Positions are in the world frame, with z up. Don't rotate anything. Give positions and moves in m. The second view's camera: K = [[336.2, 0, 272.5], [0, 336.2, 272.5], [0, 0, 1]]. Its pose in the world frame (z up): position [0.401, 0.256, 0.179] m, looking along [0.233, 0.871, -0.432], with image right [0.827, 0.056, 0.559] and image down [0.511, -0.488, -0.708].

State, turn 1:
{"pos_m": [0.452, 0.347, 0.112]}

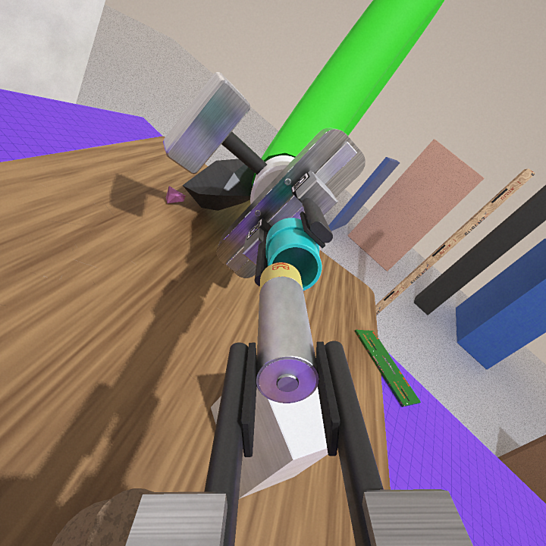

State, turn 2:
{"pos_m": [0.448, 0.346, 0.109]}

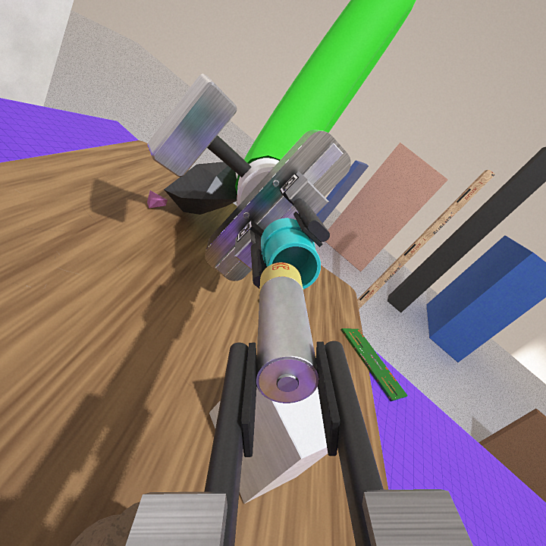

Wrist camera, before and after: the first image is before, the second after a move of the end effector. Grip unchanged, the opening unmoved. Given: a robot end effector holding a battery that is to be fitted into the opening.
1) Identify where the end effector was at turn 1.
[0.452, 0.347, 0.112]
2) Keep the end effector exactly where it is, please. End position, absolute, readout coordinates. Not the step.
[0.448, 0.346, 0.109]
